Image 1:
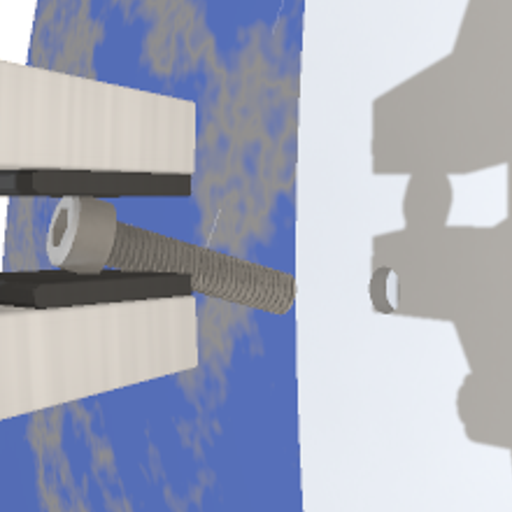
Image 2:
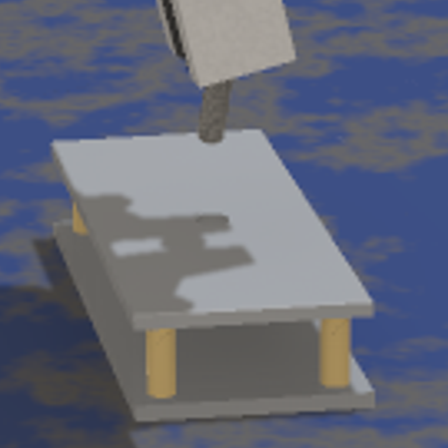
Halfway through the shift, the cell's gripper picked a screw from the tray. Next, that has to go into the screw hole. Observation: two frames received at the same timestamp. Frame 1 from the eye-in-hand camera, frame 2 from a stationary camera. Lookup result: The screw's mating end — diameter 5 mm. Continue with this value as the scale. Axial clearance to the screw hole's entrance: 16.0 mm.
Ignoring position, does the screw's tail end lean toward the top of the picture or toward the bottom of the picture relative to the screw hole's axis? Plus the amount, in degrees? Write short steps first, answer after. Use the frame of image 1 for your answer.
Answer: Tip at [285, 294]
20 mm back along its center line: [133, 249]
If it were straight, that would be at [135, 304]
The difference has a component of 55.5 px toward the top of the picture
At about 9.81 px/mm, that's 55.5 / 9.81 = 5.7 mm
Its tail end leans asin(5.7 / 20) = 17° that way, so its tip points toward the bottom of the picture
Final answer: up, 17°

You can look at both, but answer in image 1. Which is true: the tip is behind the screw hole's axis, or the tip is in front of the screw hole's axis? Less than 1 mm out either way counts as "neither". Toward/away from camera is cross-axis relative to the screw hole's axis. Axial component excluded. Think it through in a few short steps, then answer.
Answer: Image 1: tip at [285, 294], screw hole at [384, 290]
Image 2: tip at [210, 137], screw hole at [212, 219]
Let g be the gap along the axis, d the offset away from image 1's camera, and s the offset downward in image 1
s ≈ -0.4 mm
In image 1 it looks 11.6 mm out along the axis: 0.74 g + 0.67 d = 11.6
In image 2 it looks -0.2 mm across the axis (right is positive): 0.95 d - 0.3 s = -0.2
Solving: g = 16.0 mm, d = -0.3 mm
Final answer: neither

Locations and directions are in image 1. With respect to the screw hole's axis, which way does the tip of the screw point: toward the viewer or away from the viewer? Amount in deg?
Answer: toward, 4°

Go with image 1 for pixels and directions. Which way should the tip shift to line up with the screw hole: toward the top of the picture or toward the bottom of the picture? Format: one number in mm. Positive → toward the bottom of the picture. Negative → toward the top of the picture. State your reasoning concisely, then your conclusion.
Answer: Tip at [285, 294], screw hole at [384, 290]
Gap along the axis ≈ 16.0 mm
Pushed straight in, it lands at [386, 287]
Its miss has a component of 3.2 px toward the top of the picture
Scale that way ≈ 8.02 px/mm
Offset = 3.2 / 8.02 = 0.4 mm
Final answer: 0.4
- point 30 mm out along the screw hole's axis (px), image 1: [181, 305]
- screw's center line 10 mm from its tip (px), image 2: [217, 91]
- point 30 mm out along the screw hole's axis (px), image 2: [209, 62]
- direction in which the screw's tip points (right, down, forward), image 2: [-0.03, 0.87, 0.49]
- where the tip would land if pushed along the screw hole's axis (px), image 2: [211, 220]
